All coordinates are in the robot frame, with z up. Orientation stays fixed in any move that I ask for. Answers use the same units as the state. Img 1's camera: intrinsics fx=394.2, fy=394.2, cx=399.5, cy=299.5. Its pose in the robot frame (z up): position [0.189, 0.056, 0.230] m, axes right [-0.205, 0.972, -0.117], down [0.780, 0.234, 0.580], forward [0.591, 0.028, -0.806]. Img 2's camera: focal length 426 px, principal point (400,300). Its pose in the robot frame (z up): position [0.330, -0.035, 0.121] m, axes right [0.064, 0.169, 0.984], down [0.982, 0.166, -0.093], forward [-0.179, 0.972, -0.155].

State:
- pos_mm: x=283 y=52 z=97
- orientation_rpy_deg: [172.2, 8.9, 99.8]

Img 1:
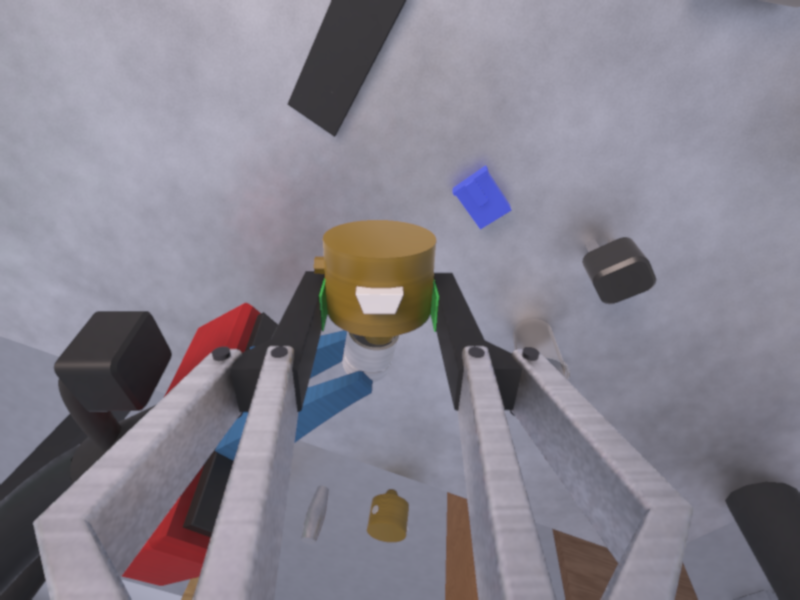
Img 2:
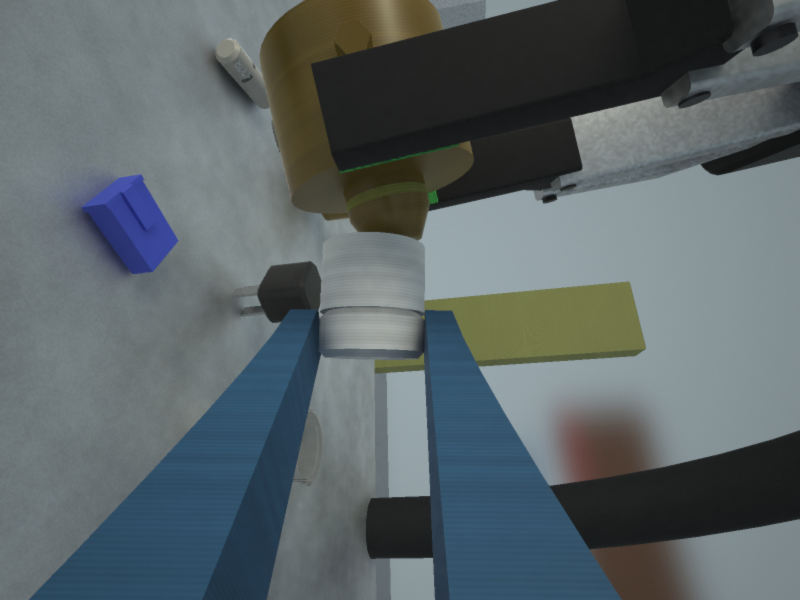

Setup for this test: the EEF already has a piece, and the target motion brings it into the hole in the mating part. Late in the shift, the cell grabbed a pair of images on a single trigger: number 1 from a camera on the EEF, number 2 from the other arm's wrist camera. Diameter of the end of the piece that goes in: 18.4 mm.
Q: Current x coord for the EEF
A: 283
